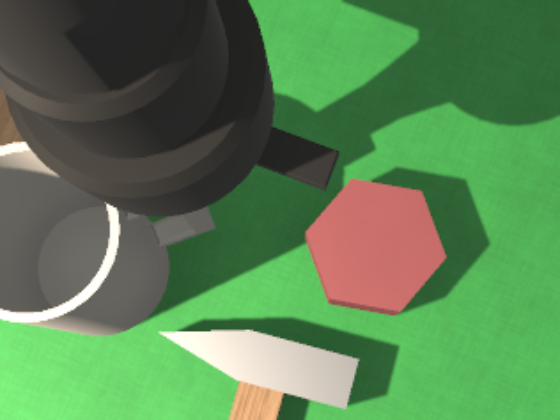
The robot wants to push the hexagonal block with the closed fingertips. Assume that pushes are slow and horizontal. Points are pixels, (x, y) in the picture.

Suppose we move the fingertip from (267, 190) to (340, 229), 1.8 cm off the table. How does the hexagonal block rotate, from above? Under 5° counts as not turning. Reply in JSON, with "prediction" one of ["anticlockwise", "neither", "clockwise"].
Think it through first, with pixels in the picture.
In the picture, it goes mostly right.
The center of mass is at (373, 249).
The push's line passes through the center of mass.
Pushing right, through the center of mass, slides it with almost no turn.
Answer: {"prediction": "neither"}
